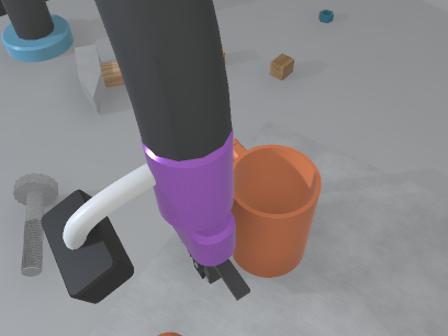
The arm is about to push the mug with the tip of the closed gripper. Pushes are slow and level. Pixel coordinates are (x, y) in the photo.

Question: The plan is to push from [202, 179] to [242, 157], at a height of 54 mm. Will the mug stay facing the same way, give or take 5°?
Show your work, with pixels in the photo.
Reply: In the photo, it goes mostly right.
The center of mass is at [265, 212]. Projected to the push's height, it's at [266, 204].
The push's line passes above the center of mass.
Pushing right, above the center of mass, turns it clockwise.
Answer: No
